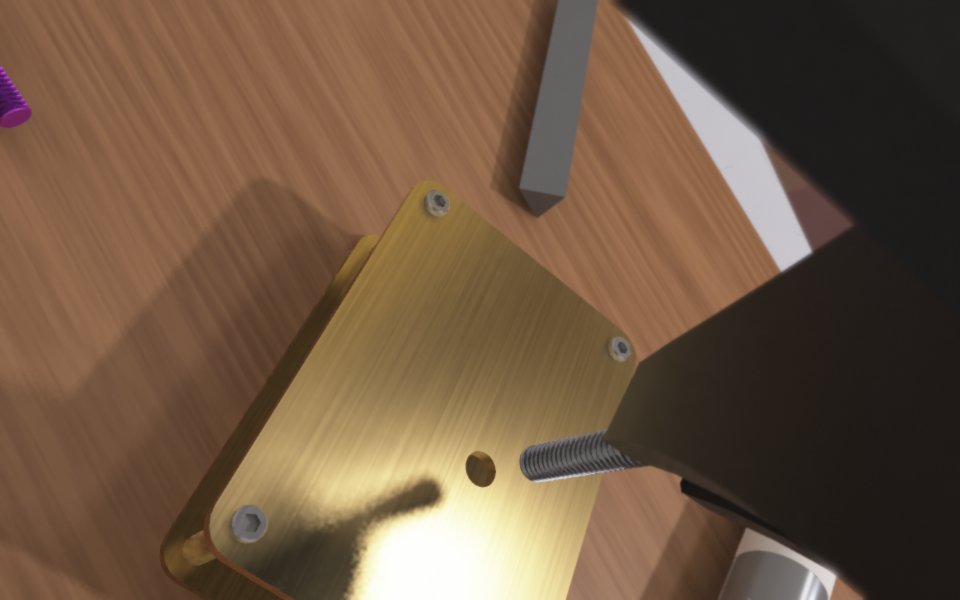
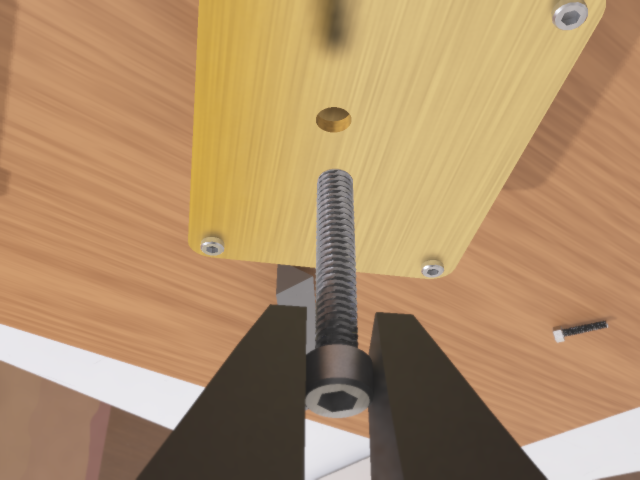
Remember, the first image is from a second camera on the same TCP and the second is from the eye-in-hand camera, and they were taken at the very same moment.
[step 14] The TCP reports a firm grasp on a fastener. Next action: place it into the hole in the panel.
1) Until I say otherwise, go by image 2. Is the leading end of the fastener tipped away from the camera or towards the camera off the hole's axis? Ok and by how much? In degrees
Away, 8°
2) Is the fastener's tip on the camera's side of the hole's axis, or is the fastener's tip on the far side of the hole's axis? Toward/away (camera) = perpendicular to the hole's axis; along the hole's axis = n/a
Camera's side
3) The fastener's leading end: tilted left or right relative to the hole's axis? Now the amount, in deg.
0°
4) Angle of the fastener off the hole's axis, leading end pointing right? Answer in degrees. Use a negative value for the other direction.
0
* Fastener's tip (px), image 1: [533, 463]
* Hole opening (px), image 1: [480, 469]
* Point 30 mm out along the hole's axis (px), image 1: [590, 424]
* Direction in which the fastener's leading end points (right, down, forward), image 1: [-0.51, 0.26, 0.82]
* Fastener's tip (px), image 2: [334, 180]
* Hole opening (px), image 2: [333, 120]
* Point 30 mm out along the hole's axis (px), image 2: [334, 258]
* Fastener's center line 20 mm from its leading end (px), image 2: [335, 273]
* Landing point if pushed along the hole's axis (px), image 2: [334, 107]
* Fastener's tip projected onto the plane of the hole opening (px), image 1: [476, 485]
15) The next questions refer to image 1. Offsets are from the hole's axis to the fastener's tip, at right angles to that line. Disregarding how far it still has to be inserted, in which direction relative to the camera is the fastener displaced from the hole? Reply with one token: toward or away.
toward
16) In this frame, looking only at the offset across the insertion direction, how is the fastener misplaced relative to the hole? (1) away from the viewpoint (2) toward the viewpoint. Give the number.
2
